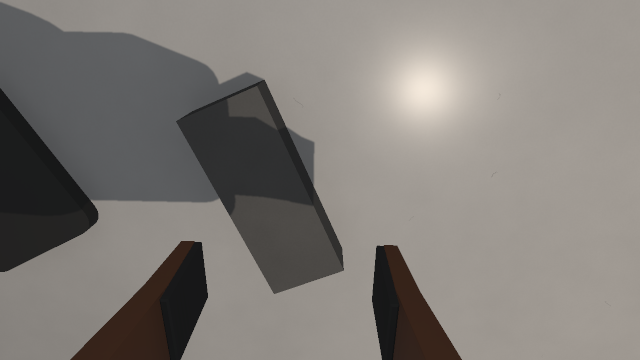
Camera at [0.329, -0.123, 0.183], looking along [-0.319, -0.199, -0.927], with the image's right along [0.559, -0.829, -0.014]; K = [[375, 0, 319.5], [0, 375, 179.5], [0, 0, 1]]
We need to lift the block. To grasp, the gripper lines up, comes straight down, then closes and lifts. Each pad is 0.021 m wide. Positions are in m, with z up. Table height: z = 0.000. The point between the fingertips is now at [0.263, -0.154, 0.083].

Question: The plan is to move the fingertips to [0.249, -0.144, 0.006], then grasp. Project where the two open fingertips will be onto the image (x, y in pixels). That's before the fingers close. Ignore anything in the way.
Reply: [218, 189] and [323, 192]

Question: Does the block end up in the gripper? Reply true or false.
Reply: true

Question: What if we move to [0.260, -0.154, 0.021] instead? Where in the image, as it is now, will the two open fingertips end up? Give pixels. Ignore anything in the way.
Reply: [241, 196] and [354, 198]

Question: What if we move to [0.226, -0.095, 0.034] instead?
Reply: [80, 198] and [202, 200]

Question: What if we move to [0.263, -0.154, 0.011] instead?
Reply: [248, 183] and [356, 185]

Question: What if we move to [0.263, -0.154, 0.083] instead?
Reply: [205, 269] and [373, 273]

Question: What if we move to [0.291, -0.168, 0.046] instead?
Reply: [297, 181] and [434, 183]

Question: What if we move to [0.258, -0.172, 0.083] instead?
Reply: [246, 306] and [408, 310]

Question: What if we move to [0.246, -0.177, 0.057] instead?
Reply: [255, 287] and [387, 290]
